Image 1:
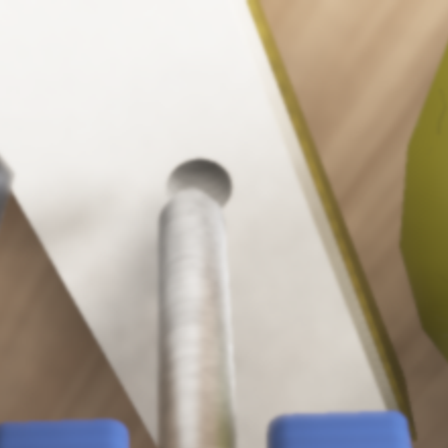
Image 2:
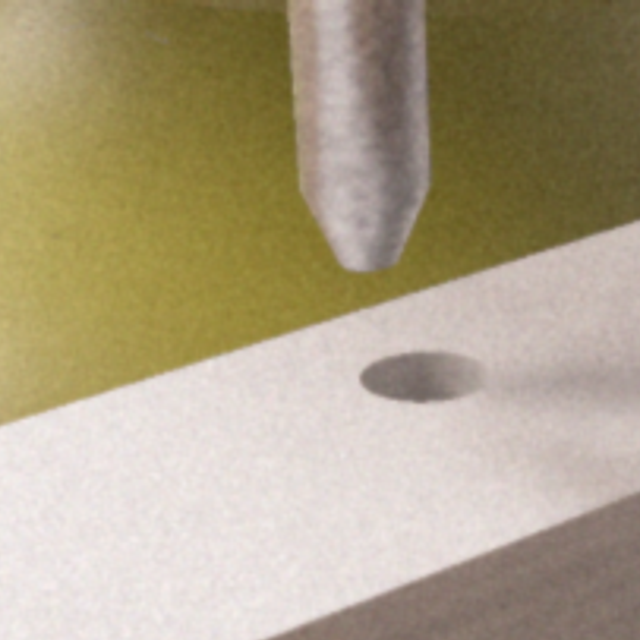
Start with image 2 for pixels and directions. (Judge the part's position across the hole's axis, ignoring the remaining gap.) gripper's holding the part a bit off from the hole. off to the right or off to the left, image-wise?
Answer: to the left
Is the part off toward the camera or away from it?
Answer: toward
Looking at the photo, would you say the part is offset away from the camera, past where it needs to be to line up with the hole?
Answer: No
